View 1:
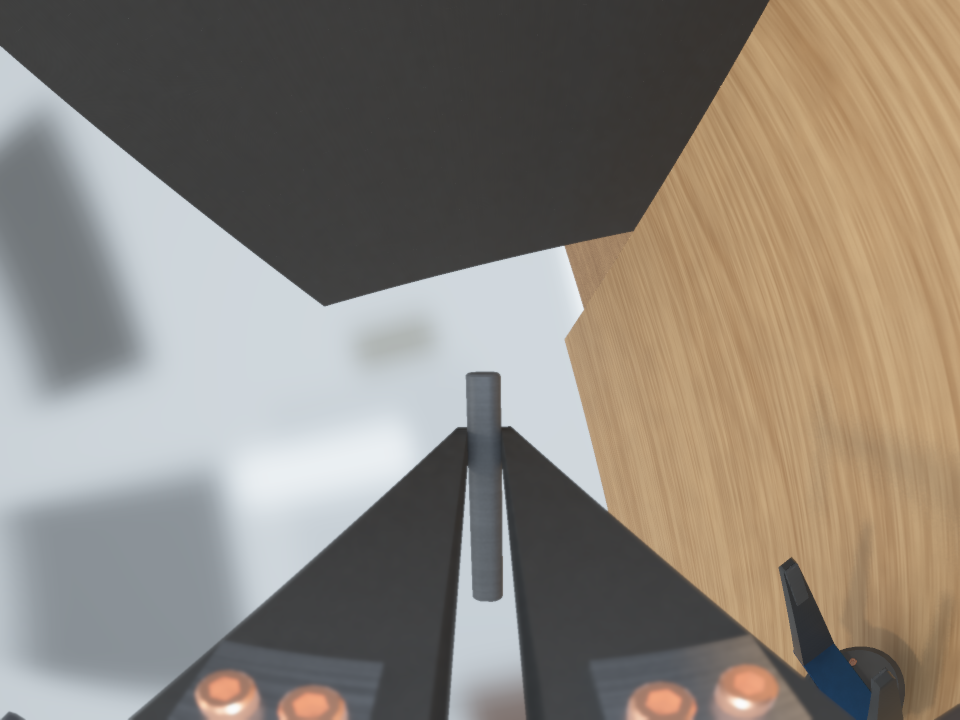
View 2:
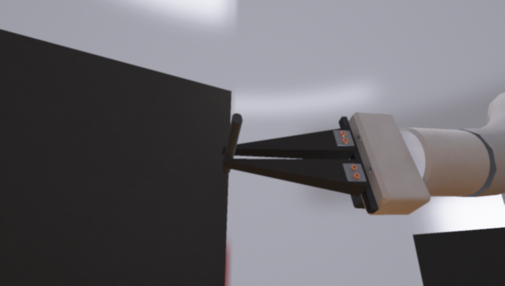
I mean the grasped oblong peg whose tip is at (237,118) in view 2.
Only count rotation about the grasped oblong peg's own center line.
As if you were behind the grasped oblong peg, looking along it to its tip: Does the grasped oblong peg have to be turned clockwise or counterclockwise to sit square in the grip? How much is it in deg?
5° counterclockwise
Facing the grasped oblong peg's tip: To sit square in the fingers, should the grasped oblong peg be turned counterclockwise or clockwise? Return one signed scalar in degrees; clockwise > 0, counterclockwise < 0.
5
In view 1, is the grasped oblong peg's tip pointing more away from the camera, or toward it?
away
